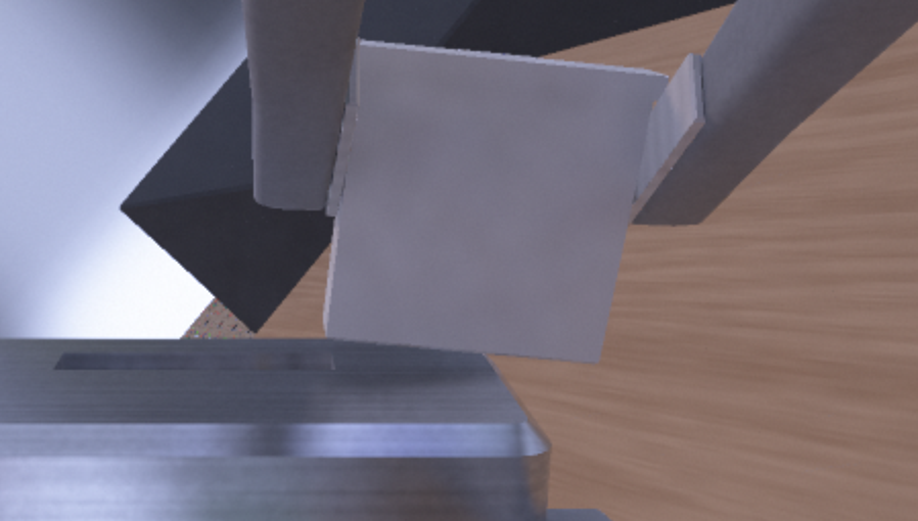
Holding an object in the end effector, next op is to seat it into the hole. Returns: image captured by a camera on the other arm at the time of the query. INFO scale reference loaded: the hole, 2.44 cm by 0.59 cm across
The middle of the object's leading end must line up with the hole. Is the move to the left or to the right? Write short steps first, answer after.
Leading end at [457, 343], hole at [195, 360]
Gap along the axis ≈ 1.4 mm
Pushed straight in, it lands at [456, 358]
Its miss has a component of 260.8 px to the right
Scale that way ≈ 11.23 px/mm
Offset = 260.8 / 11.23 = 23.2 mm
Answer: left
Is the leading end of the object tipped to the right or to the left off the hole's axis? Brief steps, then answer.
Leading end at [457, 343]
20 mm back along its center line: [495, 115]
If it were straight, that would be at [469, 112]
The difference has a component of 24.3 px to the right
At about 12.05 px/mm, that's 24.3 / 12.05 = 2.0 mm
Its back end leans asin(2.0 / 20) = 6° that way, so its leading end points to the left
Answer: left
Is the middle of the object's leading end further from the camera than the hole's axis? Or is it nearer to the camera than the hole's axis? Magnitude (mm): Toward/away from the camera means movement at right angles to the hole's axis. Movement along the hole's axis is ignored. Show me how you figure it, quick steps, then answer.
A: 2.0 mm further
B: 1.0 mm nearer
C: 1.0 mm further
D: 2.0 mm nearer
Leading end at [457, 343], hole at [195, 360]
Gap along the axis ≈ 1.4 mm
Pushed straight in, it lands at [456, 358]
Its miss has a component of 5.6 px further from the camera
Scale that way ≈ 2.87 px/mm
Offset = 5.6 / 2.87 = 2.0 mm
Answer: A
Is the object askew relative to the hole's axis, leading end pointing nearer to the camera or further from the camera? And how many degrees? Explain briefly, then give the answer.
If it were straight, the object would be seen about 76° from end-on
It's seen about 73° from end-on
Its back end leans 76 - 73 = 3° nearer to the camera, so its leading end points further from the camera
Answer: 3° further
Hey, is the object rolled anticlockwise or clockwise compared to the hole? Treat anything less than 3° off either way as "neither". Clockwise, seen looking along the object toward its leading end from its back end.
neither
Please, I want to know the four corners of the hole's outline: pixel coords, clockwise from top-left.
[63, 352], [331, 352], [335, 369], [53, 369]
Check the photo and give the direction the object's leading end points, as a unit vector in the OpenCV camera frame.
[-0.10, 0.93, 0.36]
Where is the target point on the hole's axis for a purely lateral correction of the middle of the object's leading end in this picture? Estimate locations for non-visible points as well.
[195, 344]
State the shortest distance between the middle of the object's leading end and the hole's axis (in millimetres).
23.3
